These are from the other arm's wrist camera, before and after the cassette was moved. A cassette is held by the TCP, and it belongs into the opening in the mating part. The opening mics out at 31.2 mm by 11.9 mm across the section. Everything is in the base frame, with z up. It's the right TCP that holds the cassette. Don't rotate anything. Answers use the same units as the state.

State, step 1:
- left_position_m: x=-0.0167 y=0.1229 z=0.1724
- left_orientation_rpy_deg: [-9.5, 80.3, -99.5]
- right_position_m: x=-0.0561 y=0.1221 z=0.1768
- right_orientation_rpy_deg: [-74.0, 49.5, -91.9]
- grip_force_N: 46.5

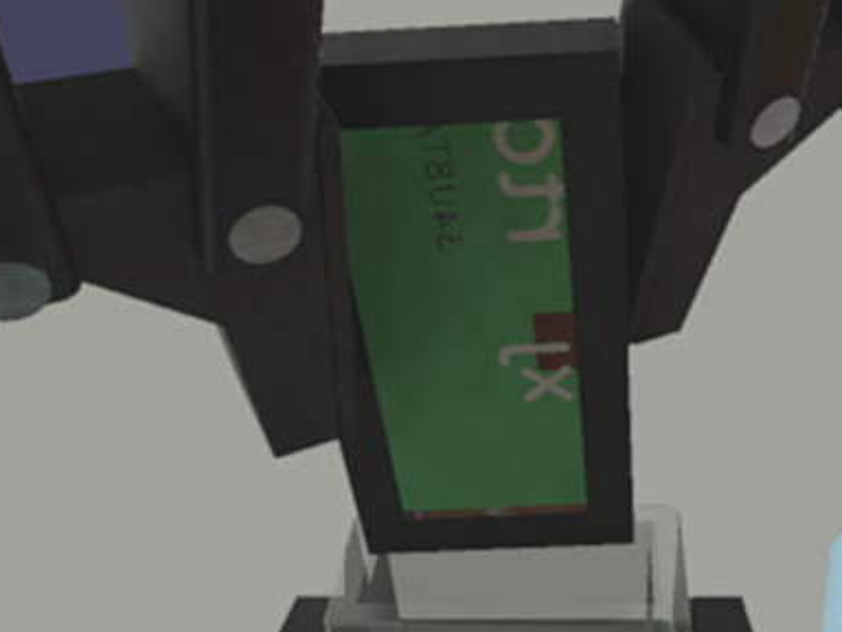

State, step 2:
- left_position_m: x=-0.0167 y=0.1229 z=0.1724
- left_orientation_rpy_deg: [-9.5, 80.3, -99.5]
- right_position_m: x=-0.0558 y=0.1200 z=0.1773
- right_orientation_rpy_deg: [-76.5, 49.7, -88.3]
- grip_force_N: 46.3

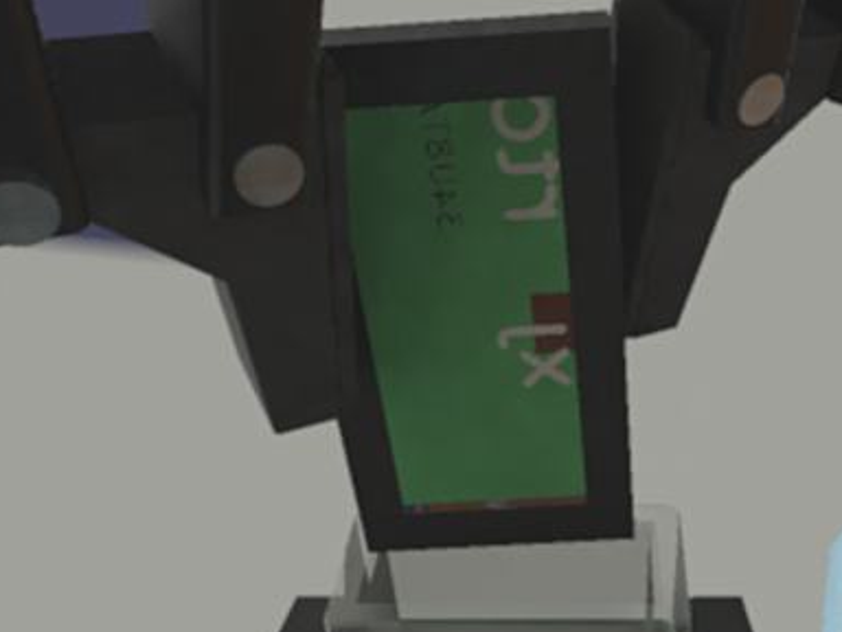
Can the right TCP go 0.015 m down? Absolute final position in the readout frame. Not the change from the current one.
x=-0.0558 y=0.1200 z=0.1623
